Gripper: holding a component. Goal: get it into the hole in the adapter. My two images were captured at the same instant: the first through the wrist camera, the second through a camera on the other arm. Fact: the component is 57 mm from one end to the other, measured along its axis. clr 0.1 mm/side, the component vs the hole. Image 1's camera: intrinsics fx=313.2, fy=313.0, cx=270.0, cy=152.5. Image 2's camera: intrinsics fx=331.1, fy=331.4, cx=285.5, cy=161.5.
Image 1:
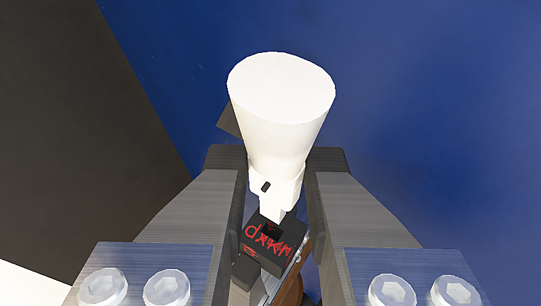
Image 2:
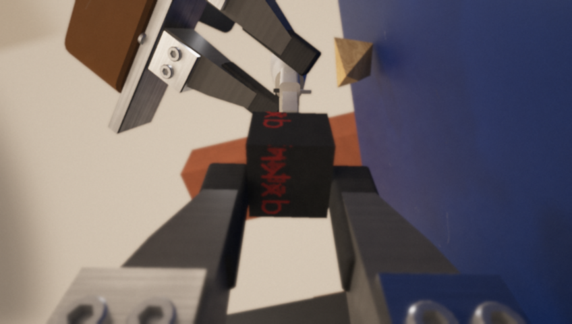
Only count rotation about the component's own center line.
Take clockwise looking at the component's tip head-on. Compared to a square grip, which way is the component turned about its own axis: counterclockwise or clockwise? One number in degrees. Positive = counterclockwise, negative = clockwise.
+31
